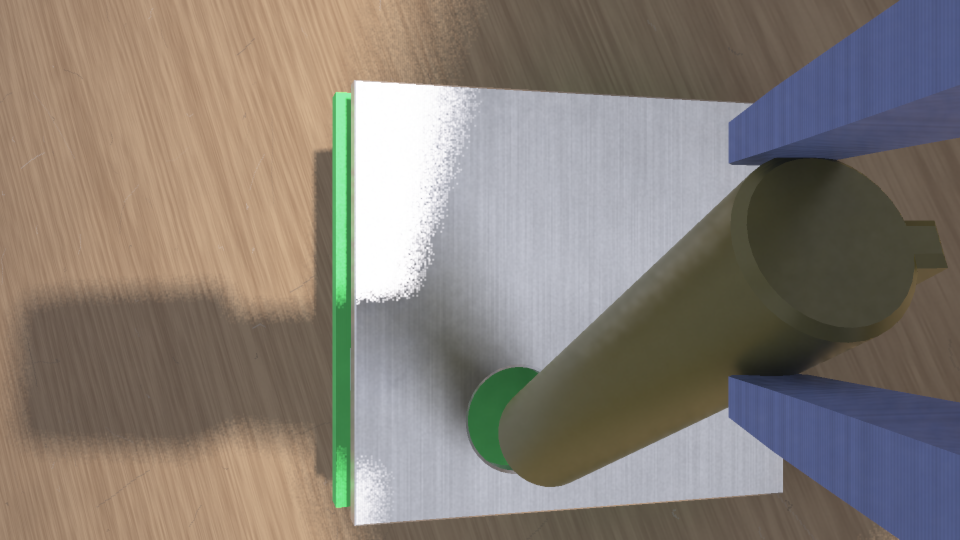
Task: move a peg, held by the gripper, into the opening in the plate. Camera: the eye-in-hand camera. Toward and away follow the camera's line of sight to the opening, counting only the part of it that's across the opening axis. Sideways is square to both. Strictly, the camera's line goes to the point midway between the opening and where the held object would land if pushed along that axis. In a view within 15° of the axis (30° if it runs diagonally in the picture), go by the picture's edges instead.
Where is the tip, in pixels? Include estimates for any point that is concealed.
(546,436)
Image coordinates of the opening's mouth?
(518,419)
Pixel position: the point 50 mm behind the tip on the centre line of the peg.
(631,377)
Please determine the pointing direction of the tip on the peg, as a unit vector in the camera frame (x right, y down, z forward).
[-0.21, 0.36, 0.91]
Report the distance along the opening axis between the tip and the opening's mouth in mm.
22.3 mm
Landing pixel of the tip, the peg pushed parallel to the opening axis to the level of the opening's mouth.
(513,419)
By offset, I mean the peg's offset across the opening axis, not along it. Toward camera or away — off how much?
1.0 mm toward the camera.
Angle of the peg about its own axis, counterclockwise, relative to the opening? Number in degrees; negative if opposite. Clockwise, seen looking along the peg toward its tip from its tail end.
0.0
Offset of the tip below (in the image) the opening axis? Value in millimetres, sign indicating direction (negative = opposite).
0.6
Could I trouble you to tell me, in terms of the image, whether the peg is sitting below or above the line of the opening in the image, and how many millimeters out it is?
Below, 0.6 mm
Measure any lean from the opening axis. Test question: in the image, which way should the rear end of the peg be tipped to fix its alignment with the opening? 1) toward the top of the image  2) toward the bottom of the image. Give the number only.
2
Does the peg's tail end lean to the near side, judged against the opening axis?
Yes
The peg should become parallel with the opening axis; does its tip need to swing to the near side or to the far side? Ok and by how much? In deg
Near side, 12.6°
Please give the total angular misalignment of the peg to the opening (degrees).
21.0°
